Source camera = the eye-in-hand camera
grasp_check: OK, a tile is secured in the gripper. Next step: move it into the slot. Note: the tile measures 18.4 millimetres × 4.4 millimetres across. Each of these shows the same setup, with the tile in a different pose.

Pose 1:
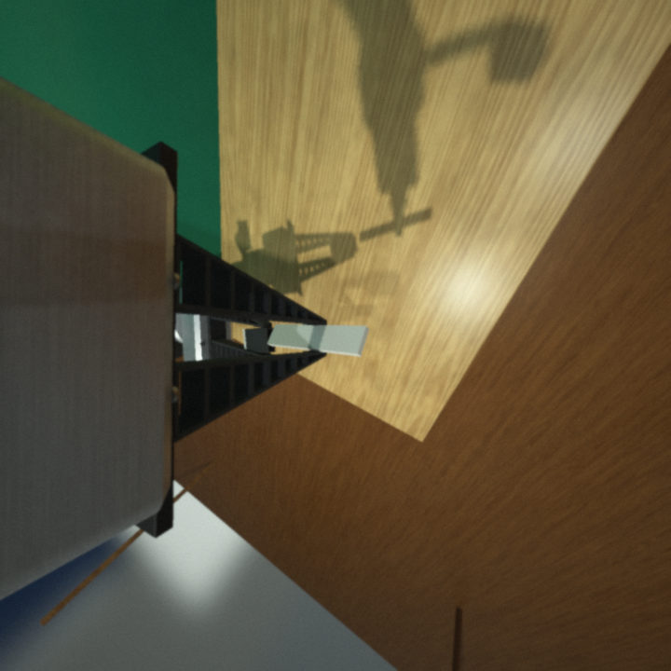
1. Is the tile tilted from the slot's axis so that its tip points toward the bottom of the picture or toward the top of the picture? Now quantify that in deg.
3° up
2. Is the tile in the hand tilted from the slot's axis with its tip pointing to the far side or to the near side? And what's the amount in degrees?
2° to the near side
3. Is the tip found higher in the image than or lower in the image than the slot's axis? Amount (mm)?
4.5 mm higher
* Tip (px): (273, 334)
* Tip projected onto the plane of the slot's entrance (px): (268, 334)
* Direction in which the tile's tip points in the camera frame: [-0.74, -0.04, 0.67]

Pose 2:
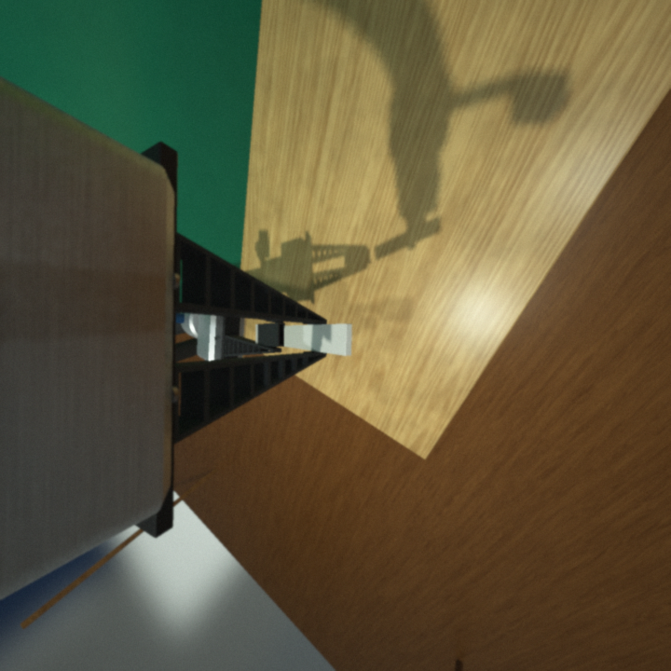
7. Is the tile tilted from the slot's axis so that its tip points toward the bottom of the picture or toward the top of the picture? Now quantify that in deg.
1° up
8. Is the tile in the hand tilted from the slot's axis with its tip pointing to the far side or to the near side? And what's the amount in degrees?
11° to the far side
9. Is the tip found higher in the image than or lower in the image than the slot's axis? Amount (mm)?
1.4 mm lower
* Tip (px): (286, 336)
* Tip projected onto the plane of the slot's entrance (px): (280, 336)
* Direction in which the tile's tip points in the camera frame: [-0.55, -0.02, 0.84]
